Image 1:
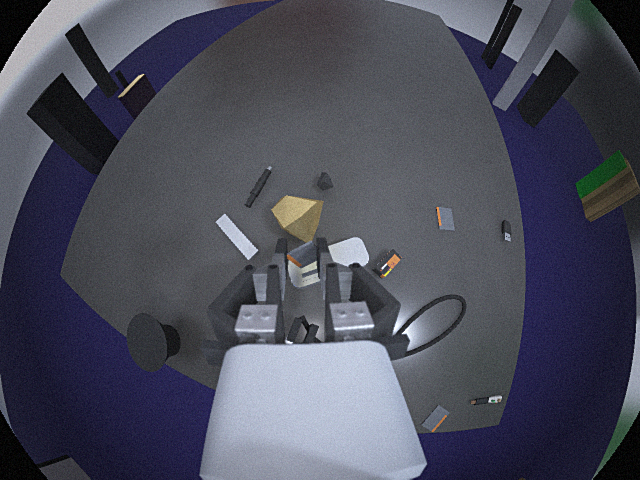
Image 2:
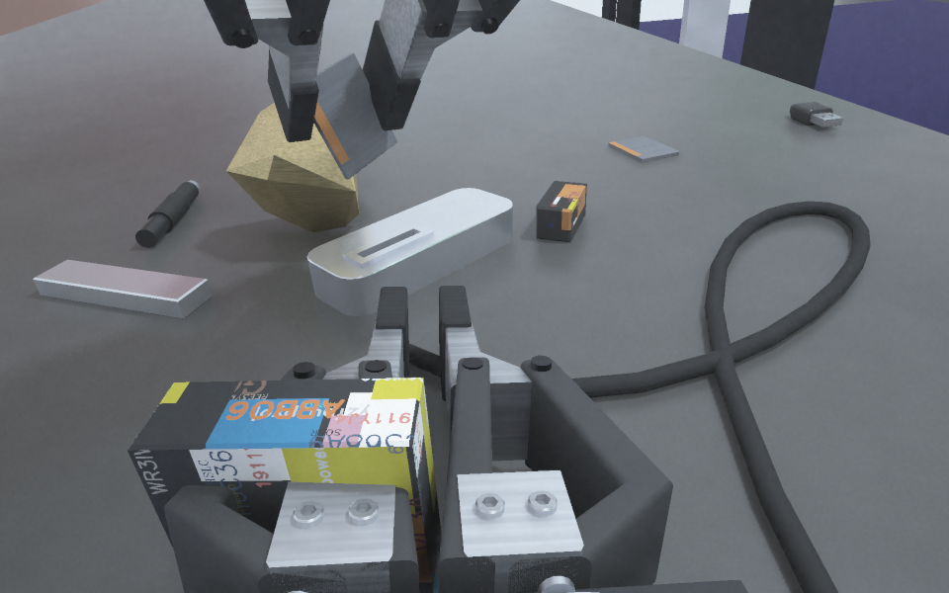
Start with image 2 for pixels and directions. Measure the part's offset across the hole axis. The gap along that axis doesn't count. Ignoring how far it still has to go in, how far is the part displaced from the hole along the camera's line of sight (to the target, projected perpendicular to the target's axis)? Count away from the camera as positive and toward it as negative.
+3.0 mm
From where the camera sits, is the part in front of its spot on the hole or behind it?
behind
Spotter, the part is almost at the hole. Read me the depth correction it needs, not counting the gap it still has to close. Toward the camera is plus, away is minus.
+3.0 mm
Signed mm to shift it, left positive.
-2.0 mm
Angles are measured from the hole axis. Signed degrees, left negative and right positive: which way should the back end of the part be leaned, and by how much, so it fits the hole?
+20°
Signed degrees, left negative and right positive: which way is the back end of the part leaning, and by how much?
-20°
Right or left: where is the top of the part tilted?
left
